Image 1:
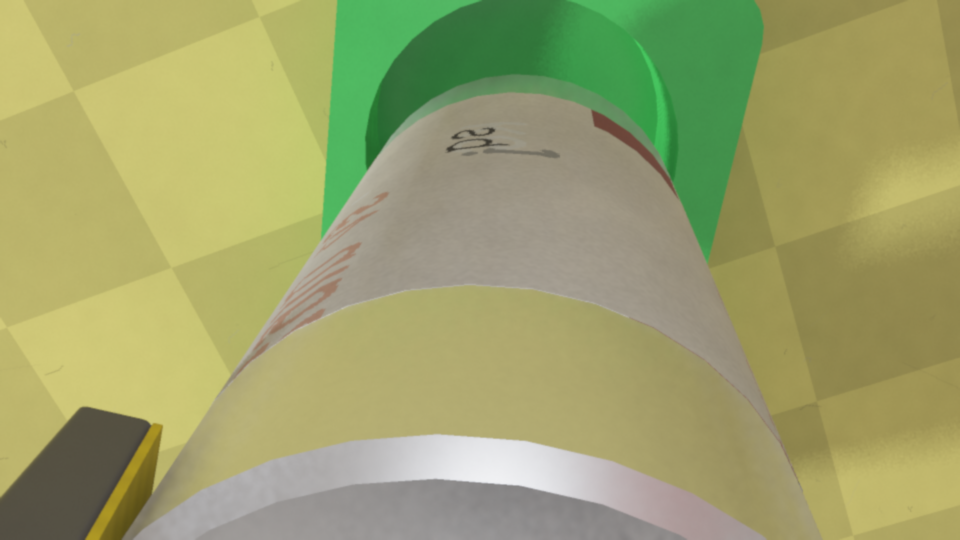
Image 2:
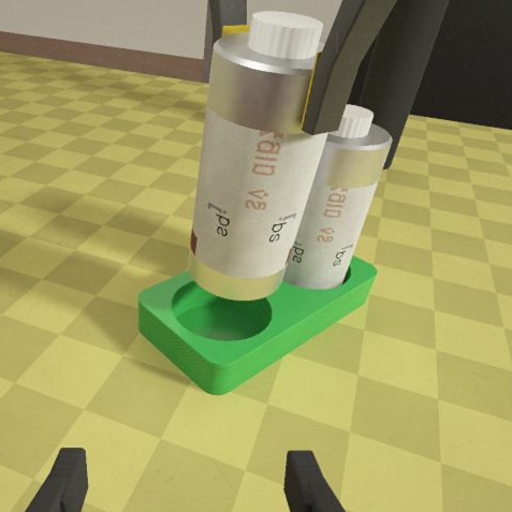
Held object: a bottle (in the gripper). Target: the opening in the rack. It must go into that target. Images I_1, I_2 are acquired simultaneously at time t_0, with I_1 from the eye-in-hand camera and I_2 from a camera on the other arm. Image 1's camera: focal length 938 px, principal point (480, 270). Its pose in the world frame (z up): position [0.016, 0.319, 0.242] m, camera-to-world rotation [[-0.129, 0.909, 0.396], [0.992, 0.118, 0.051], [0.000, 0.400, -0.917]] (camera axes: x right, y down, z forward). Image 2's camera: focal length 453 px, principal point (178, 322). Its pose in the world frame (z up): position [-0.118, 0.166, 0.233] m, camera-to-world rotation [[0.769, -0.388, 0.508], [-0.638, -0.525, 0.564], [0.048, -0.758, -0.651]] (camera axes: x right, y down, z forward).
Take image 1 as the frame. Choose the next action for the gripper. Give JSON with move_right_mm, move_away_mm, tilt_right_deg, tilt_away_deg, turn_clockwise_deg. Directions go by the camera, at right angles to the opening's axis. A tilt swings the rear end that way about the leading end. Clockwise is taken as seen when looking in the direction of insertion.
{"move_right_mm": 2.6, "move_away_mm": -7.3, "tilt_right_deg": 4, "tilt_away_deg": 2, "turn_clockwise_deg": 0}
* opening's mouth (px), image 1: (521, 156)
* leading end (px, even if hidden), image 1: (518, 230)
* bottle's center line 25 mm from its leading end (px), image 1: (514, 274)
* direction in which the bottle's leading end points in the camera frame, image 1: [0.07, -0.37, 0.93]
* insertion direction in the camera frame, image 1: [0.00, -0.40, 0.92]
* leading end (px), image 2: (234, 270)
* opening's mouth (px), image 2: (221, 306)
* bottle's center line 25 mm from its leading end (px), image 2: (241, 240)
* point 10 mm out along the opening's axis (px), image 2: (223, 295)
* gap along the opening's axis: 28 mm
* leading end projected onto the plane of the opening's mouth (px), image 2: (229, 303)
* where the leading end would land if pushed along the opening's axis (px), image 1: (514, 186)
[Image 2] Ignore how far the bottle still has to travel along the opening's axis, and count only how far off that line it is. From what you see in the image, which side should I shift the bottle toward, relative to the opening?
The left
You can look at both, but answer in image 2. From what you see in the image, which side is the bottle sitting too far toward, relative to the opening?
The right
